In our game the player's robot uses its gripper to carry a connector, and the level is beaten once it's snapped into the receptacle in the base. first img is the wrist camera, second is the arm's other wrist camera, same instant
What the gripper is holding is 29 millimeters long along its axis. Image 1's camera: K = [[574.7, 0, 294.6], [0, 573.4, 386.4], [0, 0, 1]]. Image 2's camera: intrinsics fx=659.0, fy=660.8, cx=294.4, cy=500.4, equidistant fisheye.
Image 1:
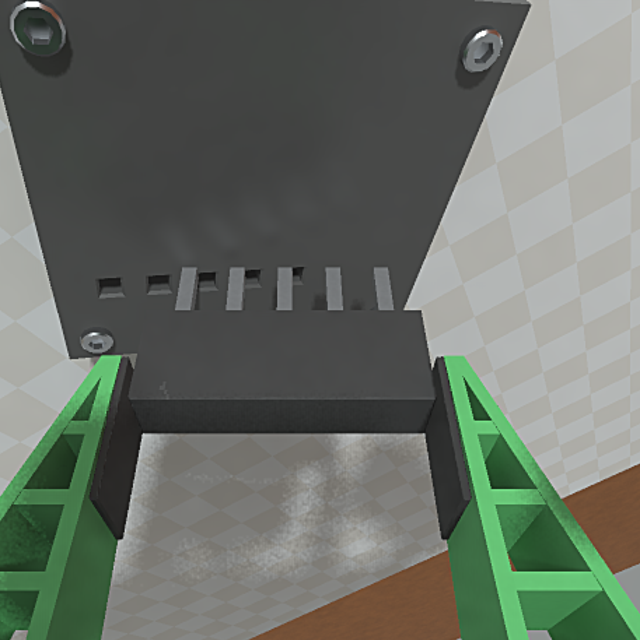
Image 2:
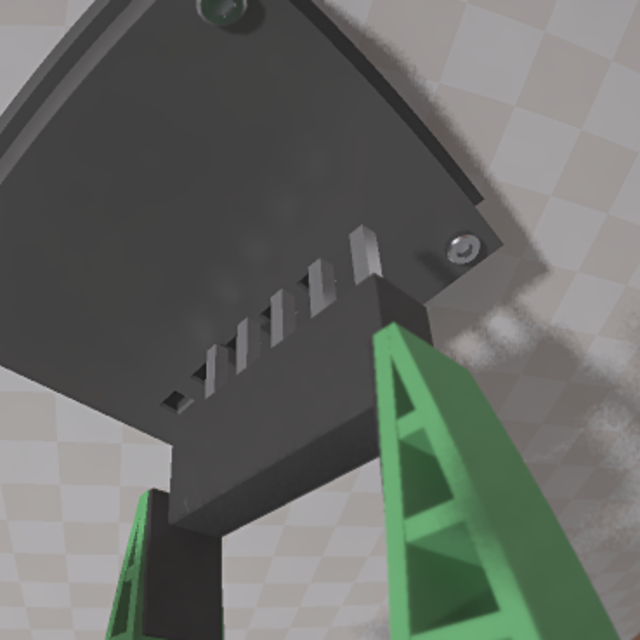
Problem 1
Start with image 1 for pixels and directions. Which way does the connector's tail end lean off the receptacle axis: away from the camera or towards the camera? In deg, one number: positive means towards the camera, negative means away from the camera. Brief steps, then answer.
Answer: If it were straight, the connector would be seen about 45° from end-on
It's seen about 42° from end-on
Its tail end leans 45 - 42 = 3° towards the camera, so its leading end points away from the camera
So: 3

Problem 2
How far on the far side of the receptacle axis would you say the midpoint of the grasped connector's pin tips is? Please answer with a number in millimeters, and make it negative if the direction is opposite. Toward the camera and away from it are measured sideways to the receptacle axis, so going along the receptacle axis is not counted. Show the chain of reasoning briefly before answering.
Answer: Image 1: leading end at x=285, y=272, receptacle at x=206, y=282
Image 2: leading end at x=282, y=296, receptacle at x=241, y=345
Let g be the gap along the axis, d the offset away from image 1's camera, and s the offset to the right in image 1
s ≈ 13.5 mm
In image 1 it looks 1.2 mm out along the axis: 0.69 g + 0.72 d - 0.07 s = 1.2
In image 2 it looks 7.3 mm across the axis (right is positive): 0.78 d + 0.62 s = 7.3
Solving: g = 4.5 mm, d = -1.4 mm
So: -1.4

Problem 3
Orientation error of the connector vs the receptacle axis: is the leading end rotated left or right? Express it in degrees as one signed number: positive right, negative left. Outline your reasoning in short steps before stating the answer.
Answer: Leading end at x=285, y=272
20 mm back along its center line: x=283, y=364
If it were straight, that would be at x=316, y=363
The difference has a component of 32.1 px left
At about 6.7 px/mm, that's 32.1 / 6.7 = 4.8 mm
Its tail end leans asin(4.8 / 20) = 14° that way, so its leading end points right
So: 14

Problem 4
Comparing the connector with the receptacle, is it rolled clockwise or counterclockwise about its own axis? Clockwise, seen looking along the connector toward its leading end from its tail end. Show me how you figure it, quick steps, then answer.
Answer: Across its leading end, its midline runs from x=183, y=272 to x=386, y=272
Matched to the receptacle, that would run from x=182, y=261 to x=383, y=283
So it's rolled about 9° counterclockwise
So: counterclockwise
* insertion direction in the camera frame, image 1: [-0.25, -0.79, 0.56]
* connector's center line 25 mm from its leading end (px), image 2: x=287, y=449
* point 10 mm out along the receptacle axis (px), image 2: x=252, y=388
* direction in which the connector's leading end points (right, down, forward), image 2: [-0.03, -0.91, 0.41]
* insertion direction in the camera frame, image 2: [-0.21, -0.81, 0.55]
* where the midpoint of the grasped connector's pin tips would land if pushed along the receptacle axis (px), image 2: x=276, y=278
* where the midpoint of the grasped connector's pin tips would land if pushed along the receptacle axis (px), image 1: x=279, y=255

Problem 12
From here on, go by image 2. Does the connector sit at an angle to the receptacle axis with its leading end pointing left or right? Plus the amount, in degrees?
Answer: right, 12°

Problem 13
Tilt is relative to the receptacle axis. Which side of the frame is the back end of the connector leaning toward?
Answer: Left
